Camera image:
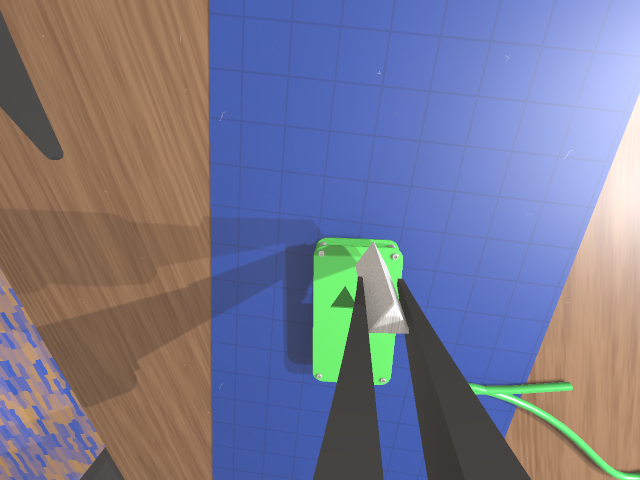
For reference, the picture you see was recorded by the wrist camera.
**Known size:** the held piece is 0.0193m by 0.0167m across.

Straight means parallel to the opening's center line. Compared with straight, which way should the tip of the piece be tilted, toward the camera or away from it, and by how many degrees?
Away from the camera, 7°
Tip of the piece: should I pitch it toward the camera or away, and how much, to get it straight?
Away, 7°
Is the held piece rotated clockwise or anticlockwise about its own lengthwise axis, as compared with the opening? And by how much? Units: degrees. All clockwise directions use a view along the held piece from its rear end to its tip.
0°
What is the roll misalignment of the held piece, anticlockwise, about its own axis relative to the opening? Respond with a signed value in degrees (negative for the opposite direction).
0
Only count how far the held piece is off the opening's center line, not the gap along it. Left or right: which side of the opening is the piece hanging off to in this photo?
right
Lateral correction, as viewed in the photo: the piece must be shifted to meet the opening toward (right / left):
Left
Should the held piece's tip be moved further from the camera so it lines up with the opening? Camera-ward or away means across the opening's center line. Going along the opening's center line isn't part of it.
Yes
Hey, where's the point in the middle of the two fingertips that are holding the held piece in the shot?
x=379, y=280
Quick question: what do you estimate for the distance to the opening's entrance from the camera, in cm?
21.6 cm
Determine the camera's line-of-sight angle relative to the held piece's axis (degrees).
29°
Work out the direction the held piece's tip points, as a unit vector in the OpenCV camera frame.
[0.01, -0.42, 0.91]
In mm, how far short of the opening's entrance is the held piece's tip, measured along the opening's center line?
12.3 mm
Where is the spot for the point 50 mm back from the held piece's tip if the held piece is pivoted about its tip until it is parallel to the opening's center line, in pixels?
x=380, y=296
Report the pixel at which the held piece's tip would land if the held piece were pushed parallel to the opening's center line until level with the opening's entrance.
x=370, y=250
